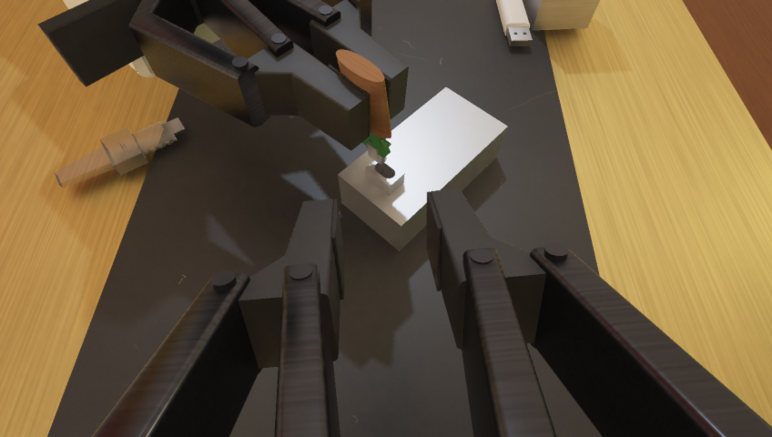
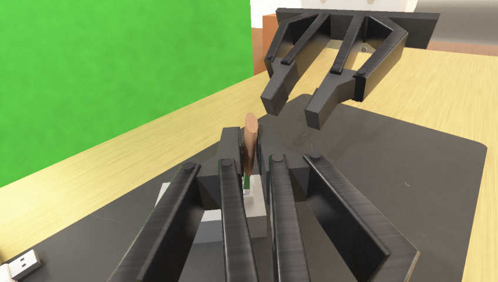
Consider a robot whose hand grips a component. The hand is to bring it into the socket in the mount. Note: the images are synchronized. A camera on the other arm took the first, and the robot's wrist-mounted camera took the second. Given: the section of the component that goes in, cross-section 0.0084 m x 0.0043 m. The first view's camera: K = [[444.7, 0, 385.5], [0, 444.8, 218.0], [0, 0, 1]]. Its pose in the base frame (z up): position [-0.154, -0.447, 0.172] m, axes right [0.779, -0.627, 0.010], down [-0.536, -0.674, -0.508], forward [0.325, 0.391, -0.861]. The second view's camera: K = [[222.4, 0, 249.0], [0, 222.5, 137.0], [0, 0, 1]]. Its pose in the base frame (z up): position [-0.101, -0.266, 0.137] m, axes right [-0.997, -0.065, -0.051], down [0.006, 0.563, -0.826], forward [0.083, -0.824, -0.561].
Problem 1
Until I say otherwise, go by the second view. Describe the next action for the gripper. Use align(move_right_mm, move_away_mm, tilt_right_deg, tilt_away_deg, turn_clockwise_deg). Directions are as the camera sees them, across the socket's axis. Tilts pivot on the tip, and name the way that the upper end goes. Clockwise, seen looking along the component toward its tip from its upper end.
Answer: align(0.2, 4.2, -7, 1, 0)

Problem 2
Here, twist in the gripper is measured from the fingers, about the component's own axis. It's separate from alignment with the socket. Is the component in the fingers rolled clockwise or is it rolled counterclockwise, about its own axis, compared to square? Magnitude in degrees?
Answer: 0°
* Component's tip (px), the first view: (377, 156)
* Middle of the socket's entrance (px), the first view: (385, 170)
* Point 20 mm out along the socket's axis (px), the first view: (385, 136)
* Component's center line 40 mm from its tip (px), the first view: (363, 84)
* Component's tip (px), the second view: (245, 189)
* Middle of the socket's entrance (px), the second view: (245, 189)
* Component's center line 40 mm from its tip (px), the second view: (250, 135)
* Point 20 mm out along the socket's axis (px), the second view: (243, 165)
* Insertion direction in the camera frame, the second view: [0.05, 0.83, 0.56]
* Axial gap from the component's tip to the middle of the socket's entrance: 4.7 mm
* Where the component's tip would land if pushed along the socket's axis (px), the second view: (245, 194)
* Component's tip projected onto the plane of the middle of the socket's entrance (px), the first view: (377, 164)

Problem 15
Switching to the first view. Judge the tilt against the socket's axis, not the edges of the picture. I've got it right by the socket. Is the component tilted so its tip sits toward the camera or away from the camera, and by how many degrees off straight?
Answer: Tip away from the camera, 4°
